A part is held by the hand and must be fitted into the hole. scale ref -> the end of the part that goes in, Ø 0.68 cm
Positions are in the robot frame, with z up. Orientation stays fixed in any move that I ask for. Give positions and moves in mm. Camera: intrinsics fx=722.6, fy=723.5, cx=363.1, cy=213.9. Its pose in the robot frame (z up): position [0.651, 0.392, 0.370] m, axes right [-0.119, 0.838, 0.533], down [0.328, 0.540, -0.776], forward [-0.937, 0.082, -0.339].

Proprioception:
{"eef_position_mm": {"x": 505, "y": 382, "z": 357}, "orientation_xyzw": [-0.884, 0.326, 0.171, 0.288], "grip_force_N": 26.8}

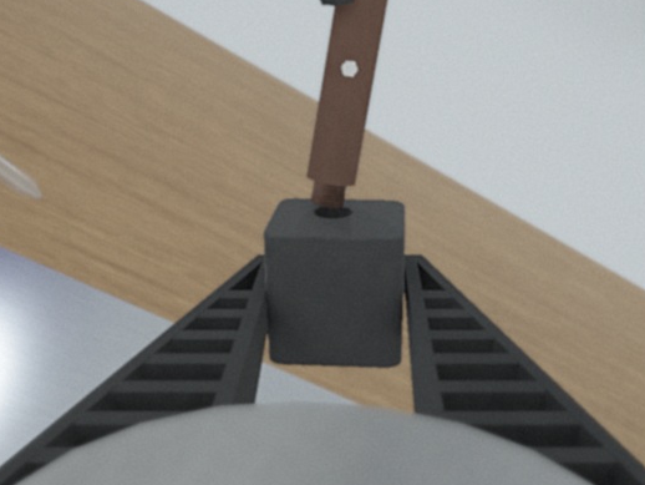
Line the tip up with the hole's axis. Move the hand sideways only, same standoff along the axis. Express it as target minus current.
{"x": 2, "y": 1, "z": 1}

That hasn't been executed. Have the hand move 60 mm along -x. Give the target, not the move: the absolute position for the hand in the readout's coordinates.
{"x": 445, "y": 382, "z": 357}

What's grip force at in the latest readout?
26.8 N
